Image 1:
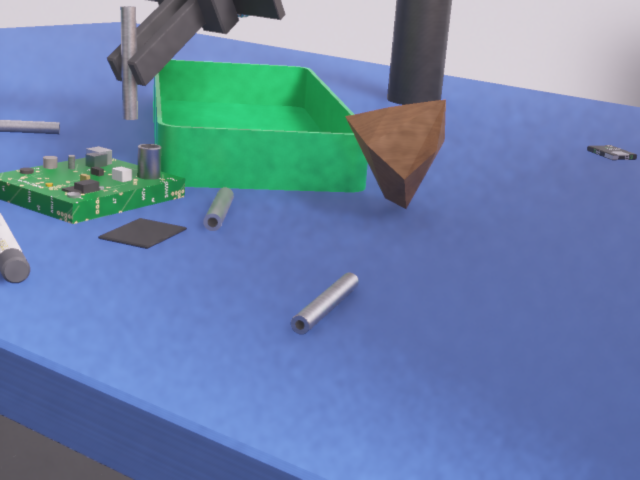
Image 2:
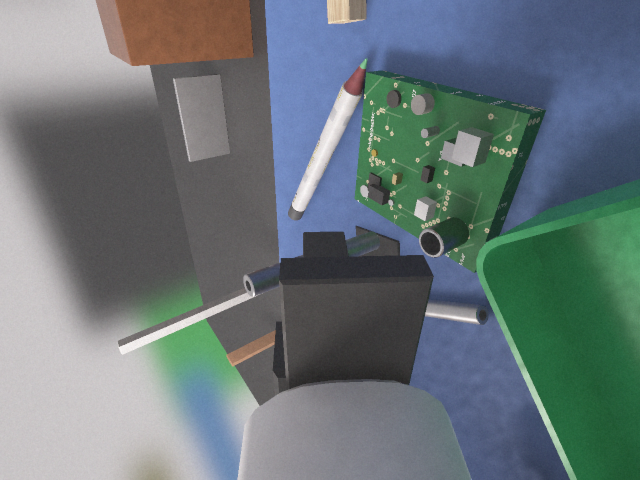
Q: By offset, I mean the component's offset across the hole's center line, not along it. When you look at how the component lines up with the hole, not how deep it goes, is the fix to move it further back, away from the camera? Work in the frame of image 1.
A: Yes
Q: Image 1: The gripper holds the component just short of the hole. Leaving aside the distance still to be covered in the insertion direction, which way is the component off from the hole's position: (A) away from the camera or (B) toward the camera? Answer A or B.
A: B
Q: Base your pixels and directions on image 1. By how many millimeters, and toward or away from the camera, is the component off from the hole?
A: 12 mm toward the camera.
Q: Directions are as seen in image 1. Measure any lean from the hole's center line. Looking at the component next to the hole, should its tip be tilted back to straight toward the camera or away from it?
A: Its tip should be tilted back away from the camera.
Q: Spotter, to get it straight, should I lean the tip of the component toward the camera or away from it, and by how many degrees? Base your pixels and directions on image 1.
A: Away from the camera, 3°
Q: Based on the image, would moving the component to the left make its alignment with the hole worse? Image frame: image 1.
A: Yes
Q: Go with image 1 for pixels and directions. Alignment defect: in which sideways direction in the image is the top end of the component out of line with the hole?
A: Left
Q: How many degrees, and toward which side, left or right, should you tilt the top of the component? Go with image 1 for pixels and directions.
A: 2 degrees, right
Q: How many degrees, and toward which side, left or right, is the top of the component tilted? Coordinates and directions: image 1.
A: 2 degrees, left
